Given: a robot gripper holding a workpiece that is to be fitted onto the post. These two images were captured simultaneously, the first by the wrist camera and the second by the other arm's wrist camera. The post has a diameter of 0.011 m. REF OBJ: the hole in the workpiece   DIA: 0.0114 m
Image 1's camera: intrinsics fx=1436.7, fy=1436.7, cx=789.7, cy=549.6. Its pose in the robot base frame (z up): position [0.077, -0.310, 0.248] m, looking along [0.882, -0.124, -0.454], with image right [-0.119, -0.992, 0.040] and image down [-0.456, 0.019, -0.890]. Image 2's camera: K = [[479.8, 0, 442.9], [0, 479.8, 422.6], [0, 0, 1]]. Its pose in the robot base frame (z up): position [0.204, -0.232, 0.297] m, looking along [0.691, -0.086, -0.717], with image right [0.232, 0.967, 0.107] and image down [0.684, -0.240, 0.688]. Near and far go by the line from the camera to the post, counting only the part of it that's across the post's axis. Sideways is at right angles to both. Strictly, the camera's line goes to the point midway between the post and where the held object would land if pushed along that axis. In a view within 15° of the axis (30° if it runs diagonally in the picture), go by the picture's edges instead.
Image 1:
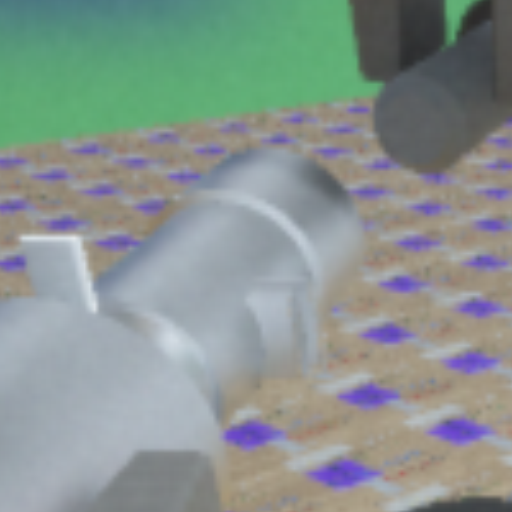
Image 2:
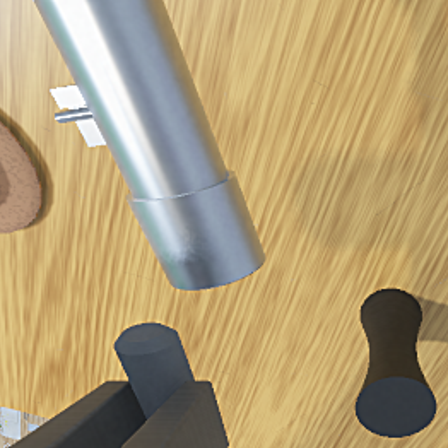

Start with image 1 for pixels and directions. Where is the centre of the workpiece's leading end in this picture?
(281, 230)
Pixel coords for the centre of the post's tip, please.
(414, 130)
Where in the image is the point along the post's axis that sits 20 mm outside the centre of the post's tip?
(337, 184)
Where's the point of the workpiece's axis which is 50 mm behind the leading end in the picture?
(85, 431)
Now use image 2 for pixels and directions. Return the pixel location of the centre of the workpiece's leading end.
(219, 269)
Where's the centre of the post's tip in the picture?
(143, 331)
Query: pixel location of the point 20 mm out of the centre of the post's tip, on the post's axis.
(97, 219)
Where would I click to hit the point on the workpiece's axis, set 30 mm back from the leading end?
(137, 82)
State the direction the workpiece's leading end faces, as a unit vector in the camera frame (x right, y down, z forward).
[0.12, 0.75, 0.65]
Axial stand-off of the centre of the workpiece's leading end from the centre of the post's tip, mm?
8 mm
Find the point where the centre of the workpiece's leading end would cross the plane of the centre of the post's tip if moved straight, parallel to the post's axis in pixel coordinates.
(229, 306)
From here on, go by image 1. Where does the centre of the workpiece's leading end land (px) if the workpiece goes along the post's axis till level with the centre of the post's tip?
(312, 208)
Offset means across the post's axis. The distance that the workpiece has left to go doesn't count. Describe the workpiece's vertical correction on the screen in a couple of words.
Move it up
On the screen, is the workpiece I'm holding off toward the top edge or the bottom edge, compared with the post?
bottom
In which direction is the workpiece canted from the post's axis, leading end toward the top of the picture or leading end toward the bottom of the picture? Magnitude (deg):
down, 1 degree
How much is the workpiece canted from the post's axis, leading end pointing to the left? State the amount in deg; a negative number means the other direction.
+8
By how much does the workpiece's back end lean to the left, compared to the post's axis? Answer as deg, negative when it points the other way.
-8
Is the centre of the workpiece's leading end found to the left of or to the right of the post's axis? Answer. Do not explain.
left
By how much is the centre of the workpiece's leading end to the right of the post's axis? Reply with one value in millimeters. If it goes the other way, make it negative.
-14
